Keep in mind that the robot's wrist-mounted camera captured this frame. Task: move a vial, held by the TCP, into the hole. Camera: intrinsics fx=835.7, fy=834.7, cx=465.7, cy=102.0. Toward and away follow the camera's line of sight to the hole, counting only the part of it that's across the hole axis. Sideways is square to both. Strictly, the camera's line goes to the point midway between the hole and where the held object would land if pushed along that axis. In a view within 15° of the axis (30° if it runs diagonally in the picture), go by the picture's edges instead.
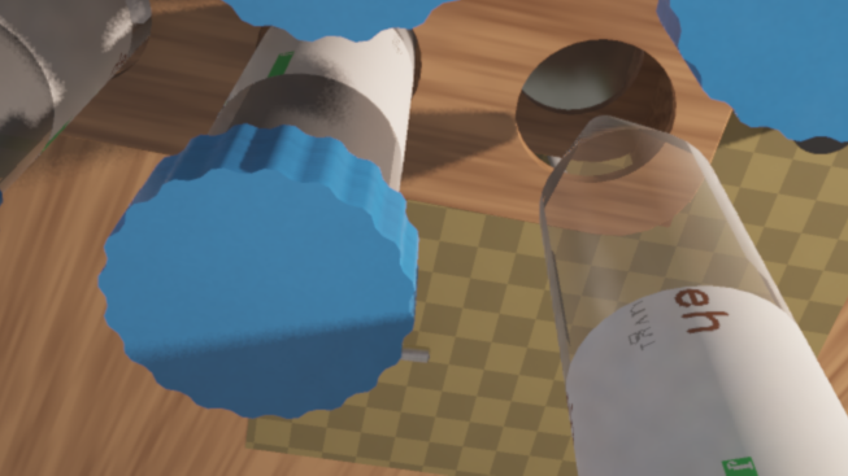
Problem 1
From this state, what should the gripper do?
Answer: It's lined up and straight, so slide it straight in.
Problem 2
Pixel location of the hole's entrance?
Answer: (595, 113)
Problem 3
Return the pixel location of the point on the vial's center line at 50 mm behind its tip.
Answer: (663, 310)
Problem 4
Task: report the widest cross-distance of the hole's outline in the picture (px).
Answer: 162 px
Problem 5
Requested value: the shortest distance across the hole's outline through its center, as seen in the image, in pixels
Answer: 141 px
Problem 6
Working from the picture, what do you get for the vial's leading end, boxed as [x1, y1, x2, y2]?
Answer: [584, 115, 622, 149]
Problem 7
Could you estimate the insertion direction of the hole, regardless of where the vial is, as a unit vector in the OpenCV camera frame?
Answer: [-0.01, -0.43, 0.90]
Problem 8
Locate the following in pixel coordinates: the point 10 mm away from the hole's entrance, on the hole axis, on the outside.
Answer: (603, 137)
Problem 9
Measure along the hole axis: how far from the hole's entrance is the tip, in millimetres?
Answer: 9.1 mm
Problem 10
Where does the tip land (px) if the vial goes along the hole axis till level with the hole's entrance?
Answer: (596, 110)
